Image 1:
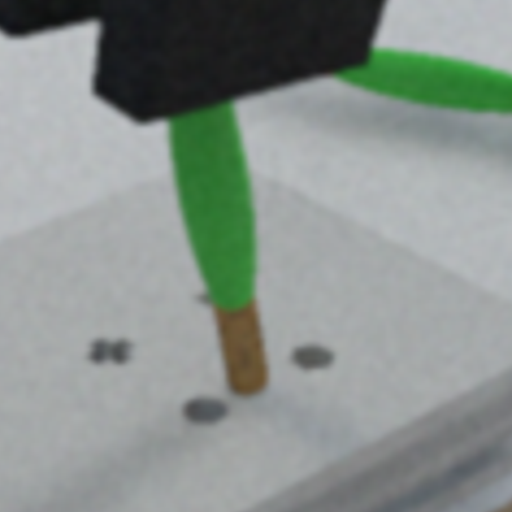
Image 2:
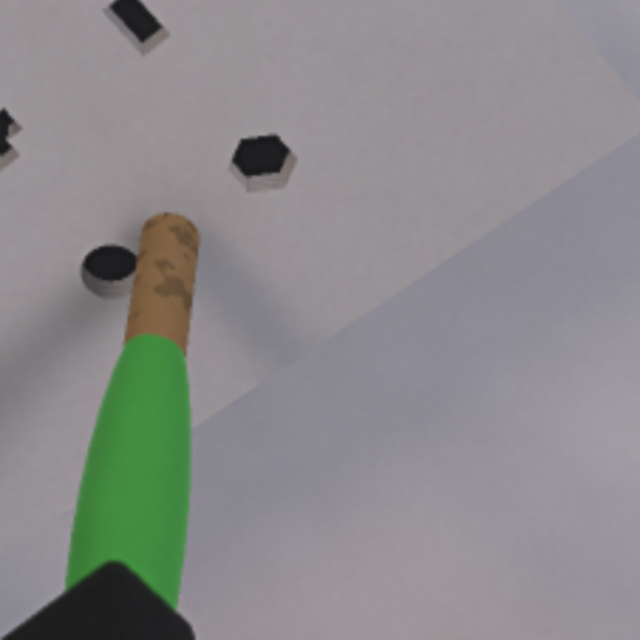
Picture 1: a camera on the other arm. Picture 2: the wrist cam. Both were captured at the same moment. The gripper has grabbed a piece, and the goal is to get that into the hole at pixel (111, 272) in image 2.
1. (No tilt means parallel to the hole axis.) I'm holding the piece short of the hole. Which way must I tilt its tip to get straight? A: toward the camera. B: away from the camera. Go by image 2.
B
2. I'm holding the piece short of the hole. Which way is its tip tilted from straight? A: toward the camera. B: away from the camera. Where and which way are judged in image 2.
A
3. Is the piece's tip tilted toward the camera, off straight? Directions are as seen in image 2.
Yes.
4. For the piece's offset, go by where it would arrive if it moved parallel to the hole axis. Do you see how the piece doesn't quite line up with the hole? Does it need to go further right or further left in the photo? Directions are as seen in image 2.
It needs to go further left.
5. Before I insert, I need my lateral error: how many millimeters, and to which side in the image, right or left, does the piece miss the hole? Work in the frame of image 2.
4 mm, right
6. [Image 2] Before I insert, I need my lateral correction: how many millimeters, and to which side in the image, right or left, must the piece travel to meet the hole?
4 mm, left
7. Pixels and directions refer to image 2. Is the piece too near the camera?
Yes
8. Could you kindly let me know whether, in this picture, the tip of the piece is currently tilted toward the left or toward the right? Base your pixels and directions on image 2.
The tip is tilted toward the right.
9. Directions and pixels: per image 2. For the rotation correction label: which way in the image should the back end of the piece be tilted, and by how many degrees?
Right, 9.2°
